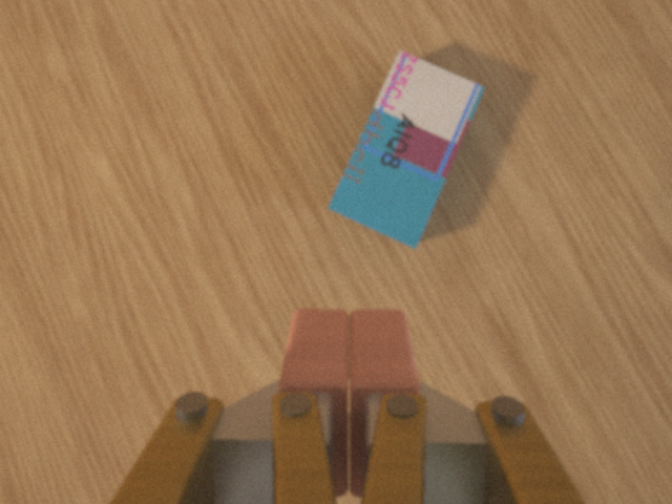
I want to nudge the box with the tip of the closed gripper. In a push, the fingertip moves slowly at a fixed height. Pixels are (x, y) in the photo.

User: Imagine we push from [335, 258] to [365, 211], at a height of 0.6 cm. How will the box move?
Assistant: It slides along with almost no turn.
